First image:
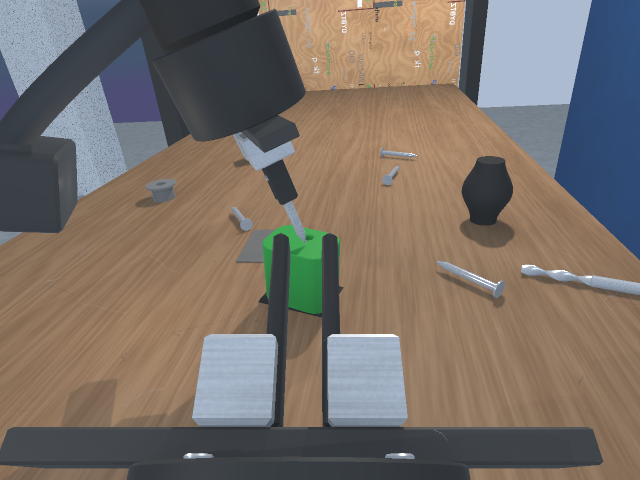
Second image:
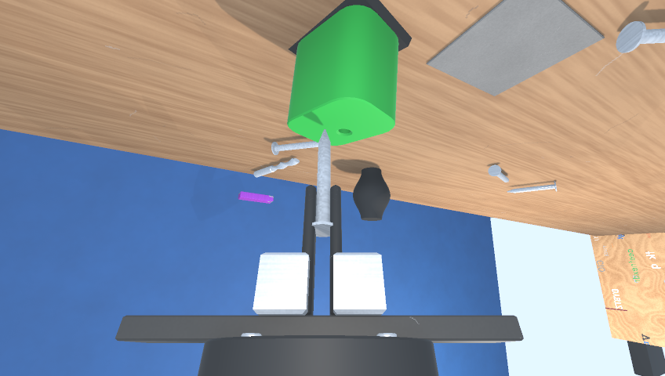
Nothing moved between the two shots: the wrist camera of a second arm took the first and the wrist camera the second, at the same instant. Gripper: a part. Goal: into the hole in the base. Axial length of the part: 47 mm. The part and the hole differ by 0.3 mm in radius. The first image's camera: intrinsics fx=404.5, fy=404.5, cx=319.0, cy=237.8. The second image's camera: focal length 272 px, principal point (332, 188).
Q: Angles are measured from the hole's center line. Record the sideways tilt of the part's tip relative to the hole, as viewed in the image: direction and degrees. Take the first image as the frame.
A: Right, 20°
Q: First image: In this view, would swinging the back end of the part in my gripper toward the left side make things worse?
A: Yes
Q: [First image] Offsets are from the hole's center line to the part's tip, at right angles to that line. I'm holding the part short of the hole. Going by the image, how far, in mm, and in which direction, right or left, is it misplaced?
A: 2 mm, left
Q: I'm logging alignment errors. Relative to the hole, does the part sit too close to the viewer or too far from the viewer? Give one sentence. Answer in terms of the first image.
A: It sits too close to the viewer.
